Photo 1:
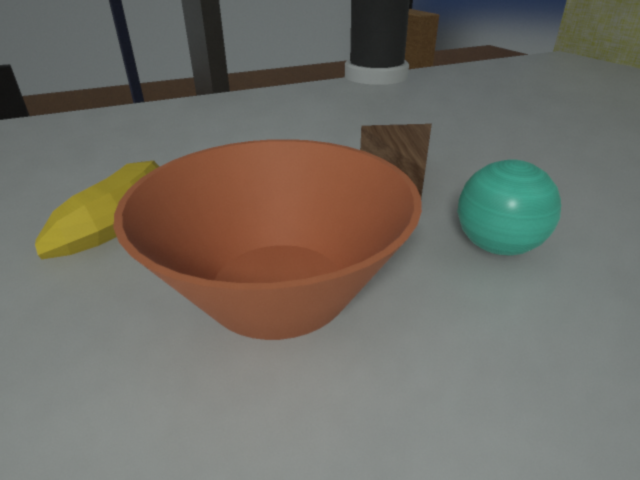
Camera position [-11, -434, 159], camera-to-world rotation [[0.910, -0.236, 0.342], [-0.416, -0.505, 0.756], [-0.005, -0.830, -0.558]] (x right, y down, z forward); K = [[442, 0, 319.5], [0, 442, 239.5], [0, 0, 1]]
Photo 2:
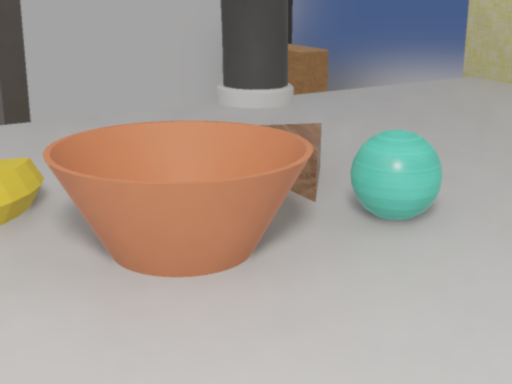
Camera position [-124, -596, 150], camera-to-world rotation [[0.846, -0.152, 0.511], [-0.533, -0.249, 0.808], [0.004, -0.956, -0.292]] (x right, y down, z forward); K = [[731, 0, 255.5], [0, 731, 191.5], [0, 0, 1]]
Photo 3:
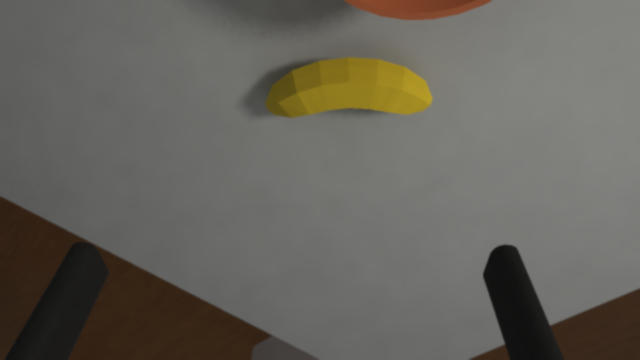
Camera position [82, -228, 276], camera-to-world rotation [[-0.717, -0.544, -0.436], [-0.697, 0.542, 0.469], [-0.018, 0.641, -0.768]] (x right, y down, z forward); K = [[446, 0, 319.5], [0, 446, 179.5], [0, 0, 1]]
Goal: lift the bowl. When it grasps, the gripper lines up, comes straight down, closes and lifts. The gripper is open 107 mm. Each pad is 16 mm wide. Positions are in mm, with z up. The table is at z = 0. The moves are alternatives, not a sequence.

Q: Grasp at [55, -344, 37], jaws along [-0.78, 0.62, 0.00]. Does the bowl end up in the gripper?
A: No.

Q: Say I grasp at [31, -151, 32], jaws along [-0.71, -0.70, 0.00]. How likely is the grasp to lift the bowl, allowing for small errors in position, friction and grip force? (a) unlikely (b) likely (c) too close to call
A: a

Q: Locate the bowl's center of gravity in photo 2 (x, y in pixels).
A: [181, 204]
